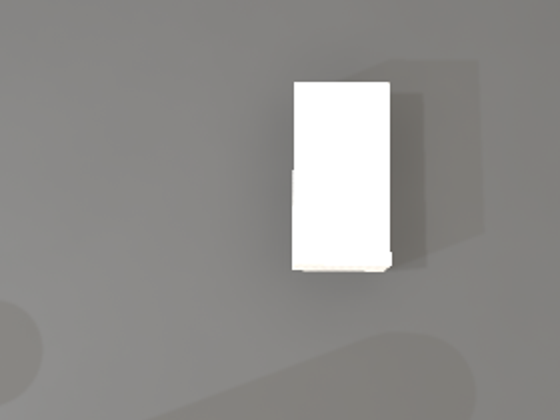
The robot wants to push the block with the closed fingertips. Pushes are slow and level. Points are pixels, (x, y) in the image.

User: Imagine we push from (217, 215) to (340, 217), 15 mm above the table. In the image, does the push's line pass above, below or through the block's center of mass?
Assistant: Below it

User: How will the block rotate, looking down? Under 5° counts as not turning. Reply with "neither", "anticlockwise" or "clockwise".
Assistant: anticlockwise
